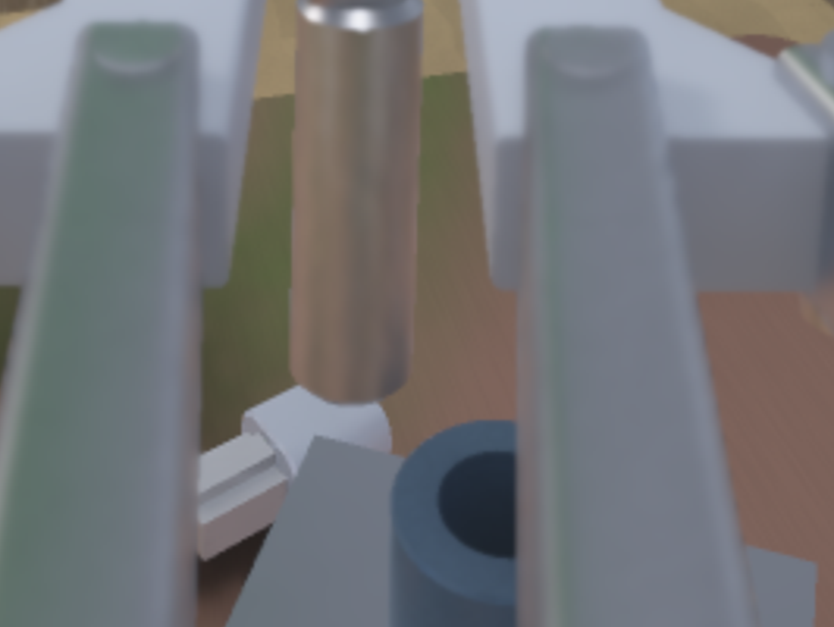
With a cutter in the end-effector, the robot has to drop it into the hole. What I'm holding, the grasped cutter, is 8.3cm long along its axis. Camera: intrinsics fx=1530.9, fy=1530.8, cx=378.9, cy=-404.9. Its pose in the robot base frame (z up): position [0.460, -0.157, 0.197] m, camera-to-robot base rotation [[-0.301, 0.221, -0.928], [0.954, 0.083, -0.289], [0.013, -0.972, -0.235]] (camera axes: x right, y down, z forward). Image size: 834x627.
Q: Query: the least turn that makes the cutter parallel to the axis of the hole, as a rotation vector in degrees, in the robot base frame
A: [-1, 6, 0]
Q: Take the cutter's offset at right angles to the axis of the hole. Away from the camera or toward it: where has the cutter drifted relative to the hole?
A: Away from it
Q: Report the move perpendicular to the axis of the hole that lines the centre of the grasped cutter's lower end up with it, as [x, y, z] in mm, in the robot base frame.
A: [-0.1, 14.8, 0.0]
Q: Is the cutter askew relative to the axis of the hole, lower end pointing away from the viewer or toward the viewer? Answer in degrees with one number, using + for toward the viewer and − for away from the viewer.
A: +6.1
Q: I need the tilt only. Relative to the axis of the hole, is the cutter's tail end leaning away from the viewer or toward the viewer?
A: away
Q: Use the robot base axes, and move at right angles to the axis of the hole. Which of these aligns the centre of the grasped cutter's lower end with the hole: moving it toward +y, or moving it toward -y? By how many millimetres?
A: +y, 15 mm
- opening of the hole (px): [503, 502]
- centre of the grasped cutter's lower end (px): [350, 374]
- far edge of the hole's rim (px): [501, 450]
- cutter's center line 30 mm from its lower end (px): [358, 66]
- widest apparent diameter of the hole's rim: 134 px
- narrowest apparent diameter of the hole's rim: 106 px
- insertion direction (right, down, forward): [-0.01, 0.97, 0.24]
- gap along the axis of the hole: 10 mm
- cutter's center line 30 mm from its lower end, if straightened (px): [353, 84]
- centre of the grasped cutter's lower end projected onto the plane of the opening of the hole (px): [350, 463]
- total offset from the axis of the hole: 15 mm
